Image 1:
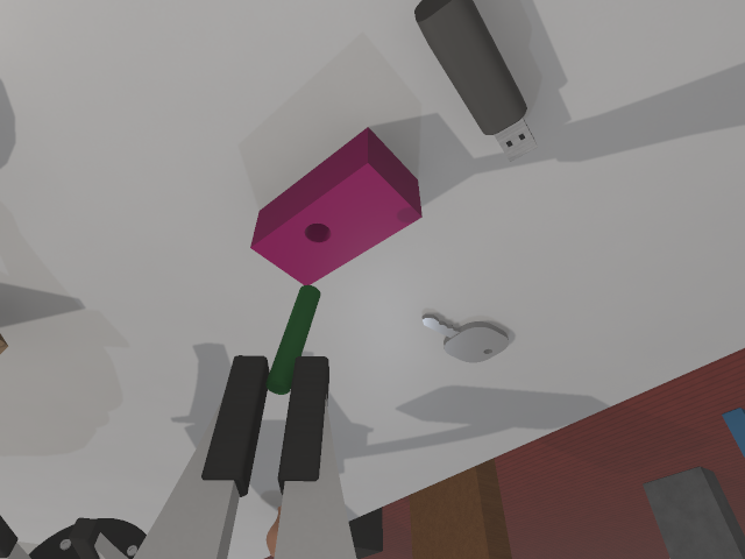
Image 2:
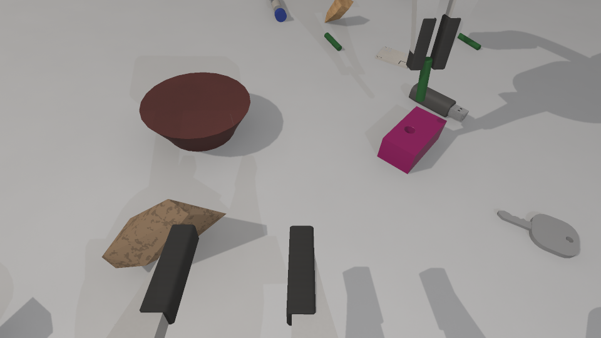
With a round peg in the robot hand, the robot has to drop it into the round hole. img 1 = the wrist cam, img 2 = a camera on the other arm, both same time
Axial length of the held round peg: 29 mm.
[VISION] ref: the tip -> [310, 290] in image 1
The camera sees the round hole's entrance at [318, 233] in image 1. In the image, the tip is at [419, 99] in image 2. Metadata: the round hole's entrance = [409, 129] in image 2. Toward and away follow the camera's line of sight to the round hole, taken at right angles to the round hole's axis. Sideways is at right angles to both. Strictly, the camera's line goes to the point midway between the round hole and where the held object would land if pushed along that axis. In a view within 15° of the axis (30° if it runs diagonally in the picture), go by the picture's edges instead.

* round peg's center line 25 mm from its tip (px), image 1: [282, 373]
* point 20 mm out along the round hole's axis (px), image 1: [312, 283]
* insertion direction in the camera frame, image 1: [0.01, -0.74, 0.67]
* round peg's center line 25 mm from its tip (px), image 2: [426, 65]
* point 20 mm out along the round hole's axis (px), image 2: [419, 106]
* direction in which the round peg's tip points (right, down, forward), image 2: [0.12, 0.64, 0.76]
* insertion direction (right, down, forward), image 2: [-0.05, 0.66, 0.75]
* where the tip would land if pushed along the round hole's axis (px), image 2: [408, 128]
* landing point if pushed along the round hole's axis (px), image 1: [317, 229]

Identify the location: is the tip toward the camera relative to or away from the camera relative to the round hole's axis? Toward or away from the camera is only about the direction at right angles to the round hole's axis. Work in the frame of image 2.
away

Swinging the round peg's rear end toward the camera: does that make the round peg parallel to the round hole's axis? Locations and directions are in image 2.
no

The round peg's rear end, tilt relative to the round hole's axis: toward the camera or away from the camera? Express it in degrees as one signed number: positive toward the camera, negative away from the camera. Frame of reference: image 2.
+6

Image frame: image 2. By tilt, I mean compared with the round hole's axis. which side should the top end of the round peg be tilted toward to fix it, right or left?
right

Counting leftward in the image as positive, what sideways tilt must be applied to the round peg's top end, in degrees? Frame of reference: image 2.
-8°

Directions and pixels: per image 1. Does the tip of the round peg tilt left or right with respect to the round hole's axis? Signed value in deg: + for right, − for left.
+10

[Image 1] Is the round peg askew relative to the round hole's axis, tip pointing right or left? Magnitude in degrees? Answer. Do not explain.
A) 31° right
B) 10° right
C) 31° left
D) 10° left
B
